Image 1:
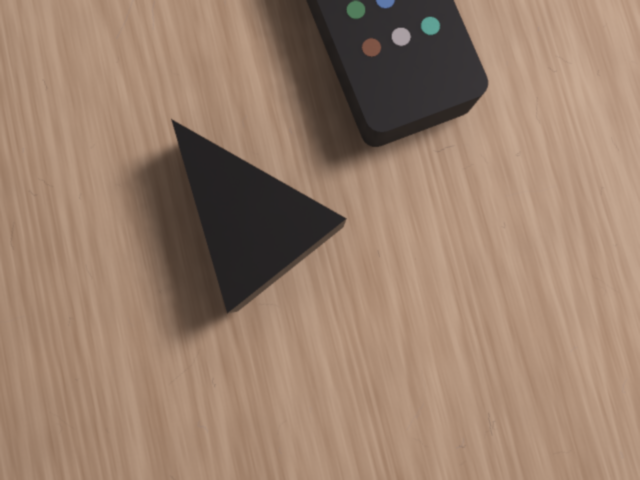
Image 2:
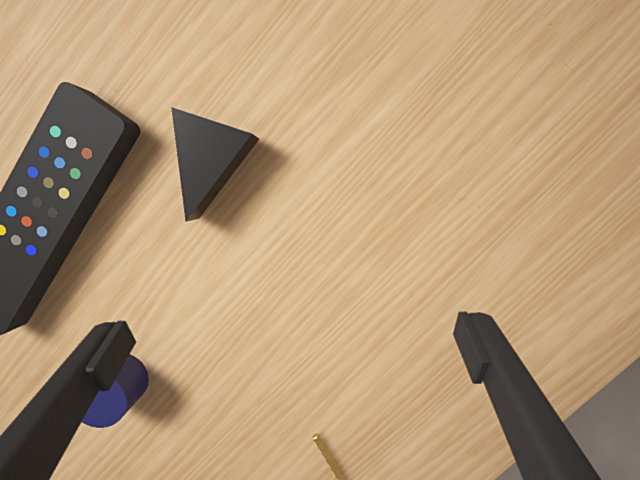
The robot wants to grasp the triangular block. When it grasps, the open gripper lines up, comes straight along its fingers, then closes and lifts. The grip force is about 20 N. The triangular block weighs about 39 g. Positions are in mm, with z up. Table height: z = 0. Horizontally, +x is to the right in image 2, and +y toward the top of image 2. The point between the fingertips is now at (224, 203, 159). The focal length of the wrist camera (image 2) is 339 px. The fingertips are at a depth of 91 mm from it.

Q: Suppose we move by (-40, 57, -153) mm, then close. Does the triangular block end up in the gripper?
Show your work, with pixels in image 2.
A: Open fingertips: (195, 159) and (320, 154)
Their height above the table: 6 mm
Way in: a finger hits the triangular block at (185, 177).
Answer: No

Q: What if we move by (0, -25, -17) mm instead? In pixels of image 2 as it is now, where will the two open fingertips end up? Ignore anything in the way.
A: (168, 379) and (430, 373)

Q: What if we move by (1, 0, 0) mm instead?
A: (136, 330) and (459, 322)
